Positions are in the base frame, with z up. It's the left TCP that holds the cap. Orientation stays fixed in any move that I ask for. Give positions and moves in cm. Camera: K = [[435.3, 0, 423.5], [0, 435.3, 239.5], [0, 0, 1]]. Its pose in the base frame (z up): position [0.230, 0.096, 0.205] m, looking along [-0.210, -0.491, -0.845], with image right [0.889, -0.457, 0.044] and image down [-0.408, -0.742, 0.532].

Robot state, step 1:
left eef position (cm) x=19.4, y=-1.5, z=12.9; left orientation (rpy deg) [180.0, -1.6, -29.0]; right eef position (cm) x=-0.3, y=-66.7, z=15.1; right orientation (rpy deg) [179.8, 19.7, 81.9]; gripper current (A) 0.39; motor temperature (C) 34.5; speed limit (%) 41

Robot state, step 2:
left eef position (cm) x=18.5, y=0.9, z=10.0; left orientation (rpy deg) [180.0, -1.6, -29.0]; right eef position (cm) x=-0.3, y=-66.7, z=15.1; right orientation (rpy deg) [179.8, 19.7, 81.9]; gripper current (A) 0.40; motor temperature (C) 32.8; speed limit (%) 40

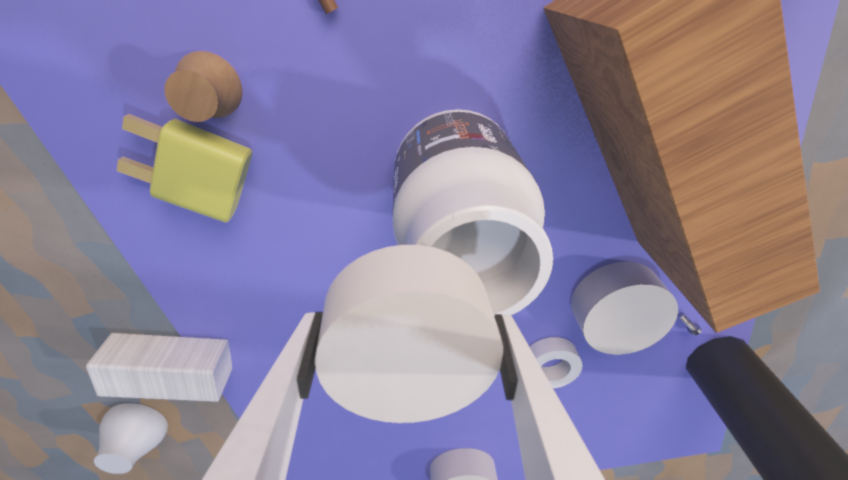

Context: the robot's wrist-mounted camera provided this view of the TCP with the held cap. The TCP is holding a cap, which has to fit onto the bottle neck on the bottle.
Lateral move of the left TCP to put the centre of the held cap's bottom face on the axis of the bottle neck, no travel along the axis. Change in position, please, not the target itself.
x=2.7, y=-0.3, z=0.0

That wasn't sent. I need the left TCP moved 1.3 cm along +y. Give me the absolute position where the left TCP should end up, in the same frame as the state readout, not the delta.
x=18.5, y=2.2, z=10.0

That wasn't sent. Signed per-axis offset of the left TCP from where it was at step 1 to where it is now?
x=-0.9, y=2.4, z=-2.9
